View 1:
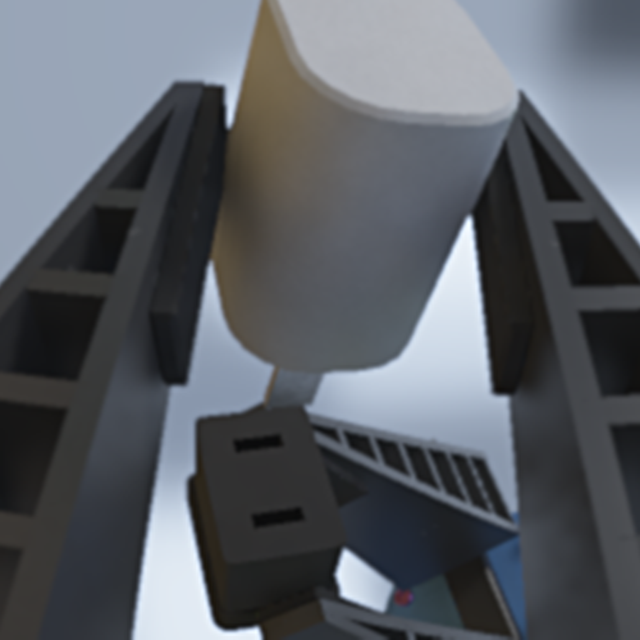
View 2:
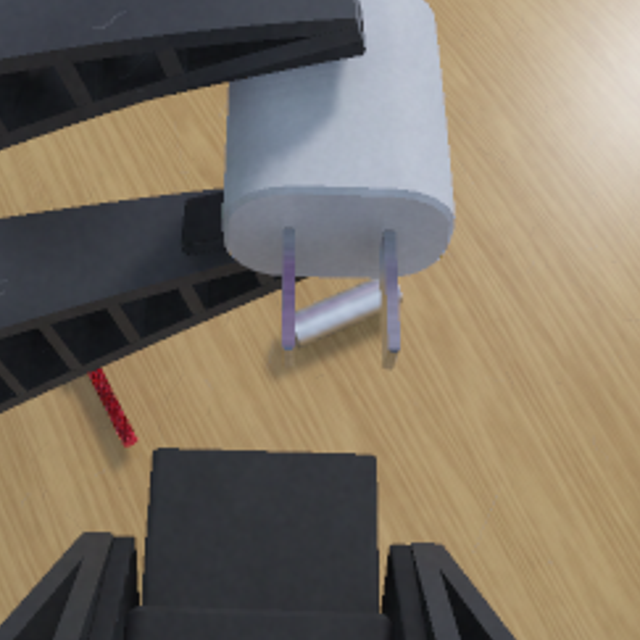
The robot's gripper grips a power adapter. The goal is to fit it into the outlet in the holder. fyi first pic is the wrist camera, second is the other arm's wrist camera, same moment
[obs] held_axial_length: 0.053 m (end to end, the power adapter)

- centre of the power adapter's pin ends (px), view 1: (277, 365)
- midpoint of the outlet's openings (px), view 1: (267, 479)
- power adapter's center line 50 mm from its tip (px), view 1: (381, 54)
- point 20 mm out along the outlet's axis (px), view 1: (277, 399)
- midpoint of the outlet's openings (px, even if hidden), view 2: (263, 480)
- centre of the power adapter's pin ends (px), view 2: (339, 360)
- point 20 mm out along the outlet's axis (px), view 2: (267, 333)
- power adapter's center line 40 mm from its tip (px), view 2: (334, 99)
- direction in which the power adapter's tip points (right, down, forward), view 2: [-0.02, 0.96, -0.28]
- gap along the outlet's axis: 15 mm
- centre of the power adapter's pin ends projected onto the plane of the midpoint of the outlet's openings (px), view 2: (341, 475)
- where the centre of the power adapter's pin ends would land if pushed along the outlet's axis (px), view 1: (269, 427)
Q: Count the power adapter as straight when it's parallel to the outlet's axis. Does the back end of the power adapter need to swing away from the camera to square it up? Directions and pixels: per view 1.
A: No
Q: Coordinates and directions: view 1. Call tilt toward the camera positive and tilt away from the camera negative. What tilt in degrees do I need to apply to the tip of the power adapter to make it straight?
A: -2°
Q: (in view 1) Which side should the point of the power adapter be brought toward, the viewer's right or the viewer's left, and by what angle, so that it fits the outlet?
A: The viewer's right, 8°
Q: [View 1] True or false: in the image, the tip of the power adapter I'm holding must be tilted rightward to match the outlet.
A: True
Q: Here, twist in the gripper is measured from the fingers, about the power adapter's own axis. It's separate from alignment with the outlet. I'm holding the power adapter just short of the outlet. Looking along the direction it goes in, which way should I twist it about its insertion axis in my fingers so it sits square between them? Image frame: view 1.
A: Clockwise
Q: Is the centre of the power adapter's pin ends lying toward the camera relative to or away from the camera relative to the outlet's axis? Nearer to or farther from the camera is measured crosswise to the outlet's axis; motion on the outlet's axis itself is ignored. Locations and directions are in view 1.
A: away
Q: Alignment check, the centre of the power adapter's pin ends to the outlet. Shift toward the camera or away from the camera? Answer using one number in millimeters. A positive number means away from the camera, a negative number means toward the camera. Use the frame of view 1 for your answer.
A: -9
